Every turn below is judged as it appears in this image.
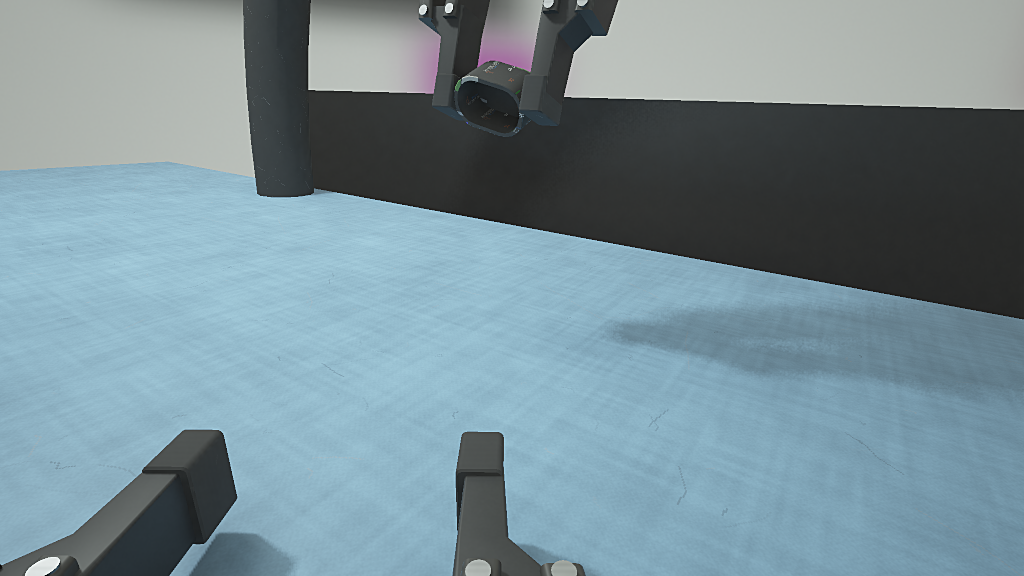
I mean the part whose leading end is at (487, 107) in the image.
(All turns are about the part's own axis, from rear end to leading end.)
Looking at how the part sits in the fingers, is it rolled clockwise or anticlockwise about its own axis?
Clockwise
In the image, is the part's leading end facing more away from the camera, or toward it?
Toward
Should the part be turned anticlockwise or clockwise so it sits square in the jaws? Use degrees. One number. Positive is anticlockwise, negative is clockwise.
15
